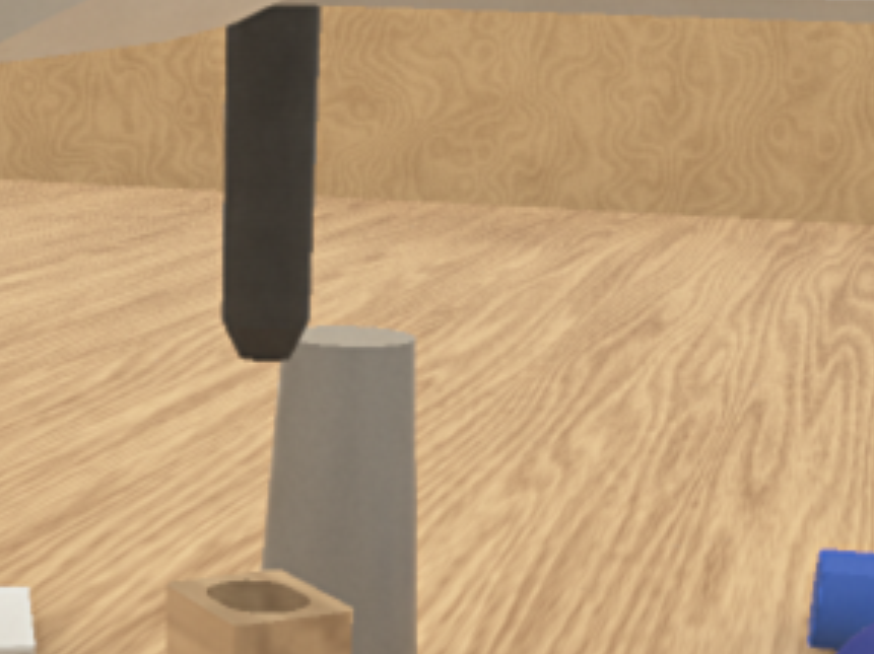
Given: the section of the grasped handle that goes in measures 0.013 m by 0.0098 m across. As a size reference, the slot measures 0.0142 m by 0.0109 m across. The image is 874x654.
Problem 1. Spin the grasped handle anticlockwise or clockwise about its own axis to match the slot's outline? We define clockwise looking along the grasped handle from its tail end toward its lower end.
Anticlockwise
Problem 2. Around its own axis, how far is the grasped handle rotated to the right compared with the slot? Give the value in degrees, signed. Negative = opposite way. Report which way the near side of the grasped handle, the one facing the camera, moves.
-32
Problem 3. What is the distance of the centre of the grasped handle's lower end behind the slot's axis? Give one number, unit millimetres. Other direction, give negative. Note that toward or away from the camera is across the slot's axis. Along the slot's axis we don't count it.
0
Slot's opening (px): [257, 596]
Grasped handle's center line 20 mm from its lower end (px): [270, 167]
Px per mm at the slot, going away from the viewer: 2.4
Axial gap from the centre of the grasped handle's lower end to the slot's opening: 28 mm
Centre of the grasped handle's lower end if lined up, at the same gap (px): [263, 355]
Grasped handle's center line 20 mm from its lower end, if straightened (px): [270, 167]
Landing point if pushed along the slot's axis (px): [259, 596]
